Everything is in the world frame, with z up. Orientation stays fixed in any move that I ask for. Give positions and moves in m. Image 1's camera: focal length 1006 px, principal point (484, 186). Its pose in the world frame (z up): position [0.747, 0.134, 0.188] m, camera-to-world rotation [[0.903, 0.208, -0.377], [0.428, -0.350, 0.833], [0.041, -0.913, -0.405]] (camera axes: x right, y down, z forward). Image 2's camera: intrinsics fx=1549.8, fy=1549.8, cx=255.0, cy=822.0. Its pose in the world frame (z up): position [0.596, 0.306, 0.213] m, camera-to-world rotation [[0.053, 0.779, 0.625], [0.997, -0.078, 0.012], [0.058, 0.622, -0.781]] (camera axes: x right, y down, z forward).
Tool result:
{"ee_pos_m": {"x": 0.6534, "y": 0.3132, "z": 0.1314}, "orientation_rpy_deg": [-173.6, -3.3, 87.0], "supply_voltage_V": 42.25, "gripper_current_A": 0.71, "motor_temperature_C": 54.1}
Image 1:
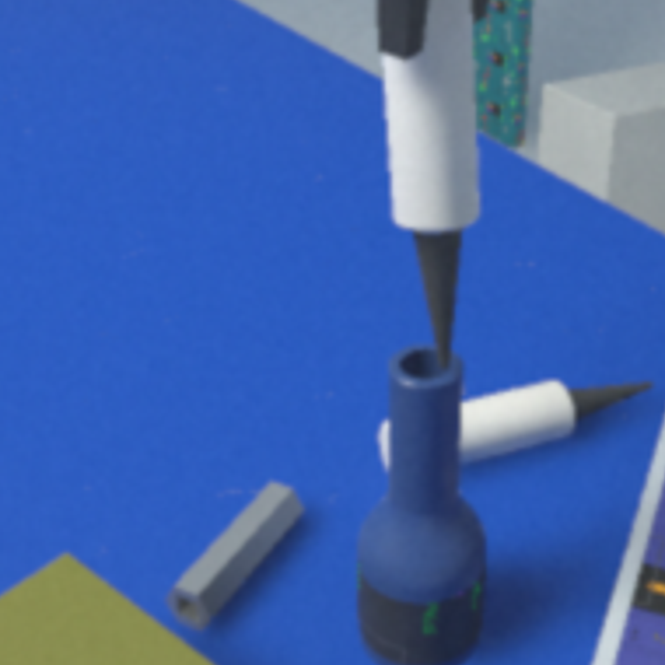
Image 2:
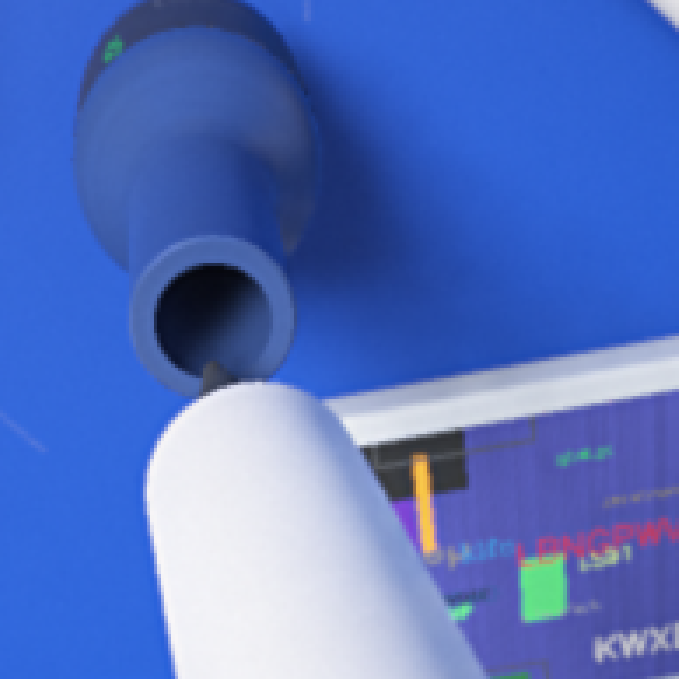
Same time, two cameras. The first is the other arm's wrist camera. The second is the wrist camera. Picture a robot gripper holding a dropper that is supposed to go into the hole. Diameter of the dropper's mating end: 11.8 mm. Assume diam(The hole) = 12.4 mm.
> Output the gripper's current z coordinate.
0.1314 m

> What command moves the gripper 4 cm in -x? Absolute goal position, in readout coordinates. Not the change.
{"x": 0.6134, "y": 0.3132, "z": 0.1314}

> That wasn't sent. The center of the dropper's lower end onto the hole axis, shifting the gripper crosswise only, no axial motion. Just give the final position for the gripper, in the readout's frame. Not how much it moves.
{"x": 0.6484, "y": 0.3135, "z": 0.1314}
